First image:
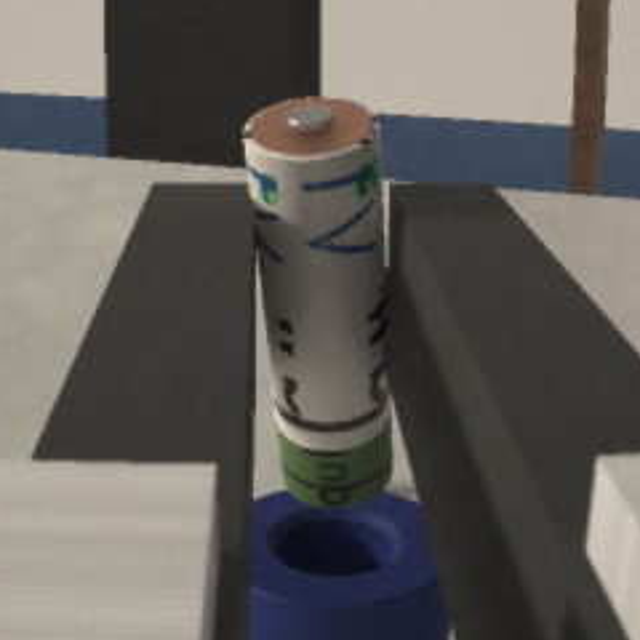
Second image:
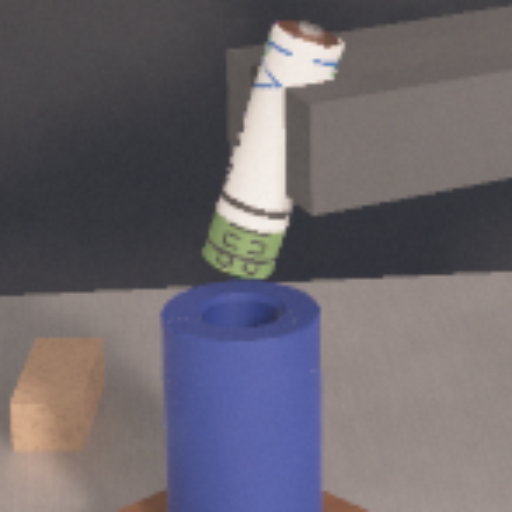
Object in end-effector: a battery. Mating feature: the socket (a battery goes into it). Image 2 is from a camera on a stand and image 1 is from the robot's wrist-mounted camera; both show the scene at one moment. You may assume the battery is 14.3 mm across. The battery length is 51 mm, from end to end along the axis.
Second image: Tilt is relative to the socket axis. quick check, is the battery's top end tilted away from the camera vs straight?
yes

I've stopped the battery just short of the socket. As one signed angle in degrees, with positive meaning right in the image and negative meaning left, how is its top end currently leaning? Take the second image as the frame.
18°

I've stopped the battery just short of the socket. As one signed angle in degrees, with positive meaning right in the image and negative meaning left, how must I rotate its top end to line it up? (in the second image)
-18°

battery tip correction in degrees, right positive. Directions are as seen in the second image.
18
